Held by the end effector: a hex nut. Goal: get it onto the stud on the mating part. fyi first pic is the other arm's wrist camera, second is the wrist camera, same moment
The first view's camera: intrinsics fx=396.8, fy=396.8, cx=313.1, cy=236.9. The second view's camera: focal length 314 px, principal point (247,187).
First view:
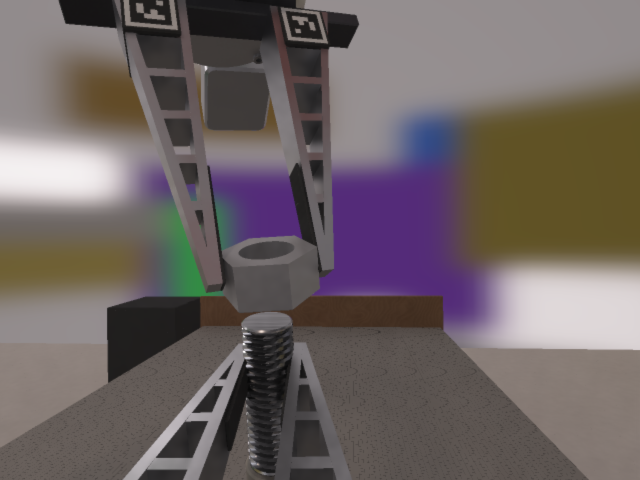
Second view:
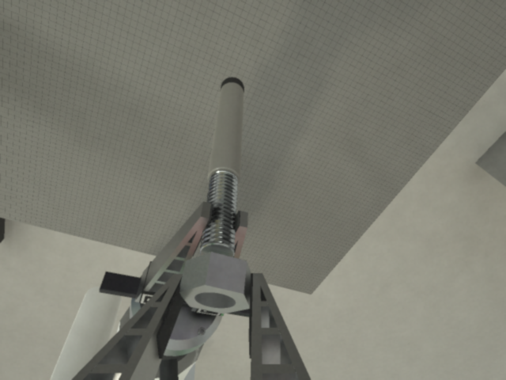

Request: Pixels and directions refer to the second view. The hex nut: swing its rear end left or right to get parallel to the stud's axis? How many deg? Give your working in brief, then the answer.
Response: Leading end at (220,268)
10 mm back along its center line: (216,291)
If it were straight, that would be at (218,290)
The difference has a component of 1.7 px left
At about 2.5 px/mm, that's 1.7 / 2.5 = 0.7 mm
Its rear end leans asin(0.7 / 10) = 4° that way, so its leading end points right
Answer: 4° right
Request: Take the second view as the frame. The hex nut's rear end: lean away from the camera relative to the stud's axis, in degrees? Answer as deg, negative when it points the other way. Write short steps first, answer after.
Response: If it were straight, the hex nut would be seen about 59° from end-on
It's seen about 65° from end-on
Its rear end leans 65 - 59 = 6° away from the camera, so its leading end points towards the camera
Answer: 6
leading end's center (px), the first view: (271,292)
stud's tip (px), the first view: (266,320)
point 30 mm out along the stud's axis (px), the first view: (262,222)
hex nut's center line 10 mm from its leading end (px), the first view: (267,261)
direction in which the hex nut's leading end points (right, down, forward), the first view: [0.07, 0.95, 0.29]
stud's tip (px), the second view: (217,253)
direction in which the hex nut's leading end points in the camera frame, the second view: [0.09, -0.76, 0.64]
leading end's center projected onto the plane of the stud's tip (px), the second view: (221,252)
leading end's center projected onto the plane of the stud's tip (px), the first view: (272,317)
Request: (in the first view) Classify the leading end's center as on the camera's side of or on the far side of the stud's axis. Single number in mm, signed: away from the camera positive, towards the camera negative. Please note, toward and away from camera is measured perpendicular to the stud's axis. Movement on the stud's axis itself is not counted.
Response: 1.9
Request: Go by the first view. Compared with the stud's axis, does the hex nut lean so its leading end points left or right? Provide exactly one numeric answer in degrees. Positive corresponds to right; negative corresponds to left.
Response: 3
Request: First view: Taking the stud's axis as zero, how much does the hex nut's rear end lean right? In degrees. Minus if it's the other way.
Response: -3
